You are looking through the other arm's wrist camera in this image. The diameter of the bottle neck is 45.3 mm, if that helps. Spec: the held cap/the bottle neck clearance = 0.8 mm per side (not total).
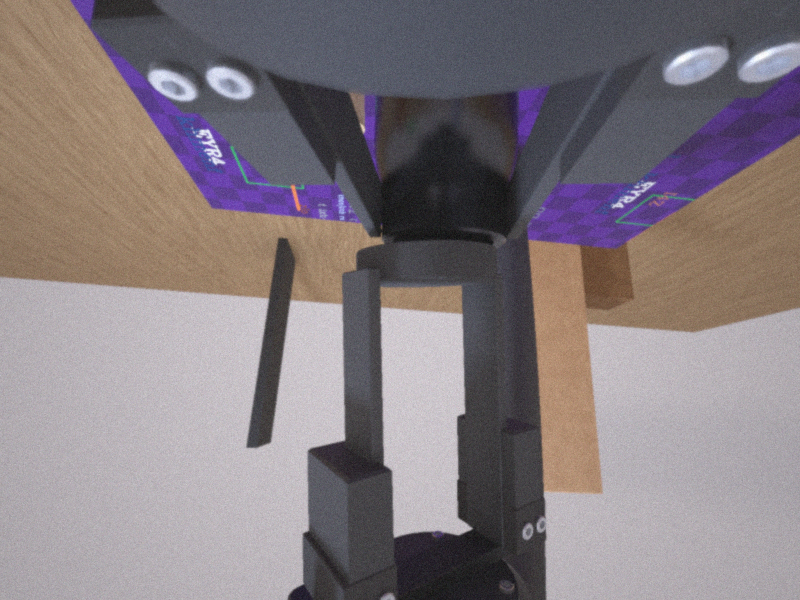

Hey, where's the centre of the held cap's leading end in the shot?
(425, 252)
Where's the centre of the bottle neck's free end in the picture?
(442, 244)
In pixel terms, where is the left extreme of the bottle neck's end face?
(384, 243)
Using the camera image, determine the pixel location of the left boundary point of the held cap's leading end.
(357, 255)
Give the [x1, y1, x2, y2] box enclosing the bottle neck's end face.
[384, 230, 503, 254]
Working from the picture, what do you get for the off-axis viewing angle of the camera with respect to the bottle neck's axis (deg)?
79
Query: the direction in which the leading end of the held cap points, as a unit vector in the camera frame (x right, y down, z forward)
[-0.02, -1.00, 0.03]
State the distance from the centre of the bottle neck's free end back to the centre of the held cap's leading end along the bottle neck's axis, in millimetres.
3
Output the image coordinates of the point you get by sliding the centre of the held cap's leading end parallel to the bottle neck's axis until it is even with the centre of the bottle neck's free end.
(425, 243)
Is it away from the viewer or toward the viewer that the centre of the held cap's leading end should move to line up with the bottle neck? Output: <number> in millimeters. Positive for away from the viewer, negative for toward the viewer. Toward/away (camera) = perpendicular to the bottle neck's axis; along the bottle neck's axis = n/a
1
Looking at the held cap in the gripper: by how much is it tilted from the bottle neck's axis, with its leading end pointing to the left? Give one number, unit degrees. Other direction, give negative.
3
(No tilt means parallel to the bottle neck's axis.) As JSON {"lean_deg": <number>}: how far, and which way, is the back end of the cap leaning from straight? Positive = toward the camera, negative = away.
{"lean_deg": -2}
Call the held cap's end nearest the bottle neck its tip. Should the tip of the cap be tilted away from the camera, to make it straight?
Yes
